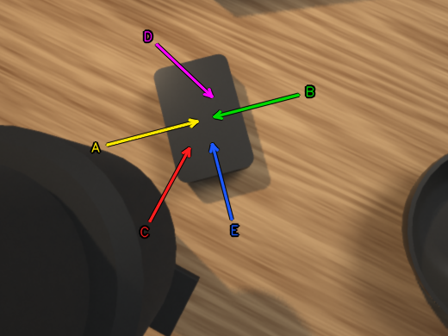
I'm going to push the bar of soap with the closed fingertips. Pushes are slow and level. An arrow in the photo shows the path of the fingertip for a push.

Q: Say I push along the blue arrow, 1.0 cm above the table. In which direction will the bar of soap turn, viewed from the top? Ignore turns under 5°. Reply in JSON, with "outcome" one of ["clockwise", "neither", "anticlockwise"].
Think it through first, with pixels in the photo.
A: The push goes from [231, 219] to [212, 144].
In the photo, it goes mostly up.
The center of mass is at [204, 120].
The push's line passes through the center of mass.
Pushing up, through the center of mass, slides it with almost no turn.
Answer: {"outcome": "neither"}
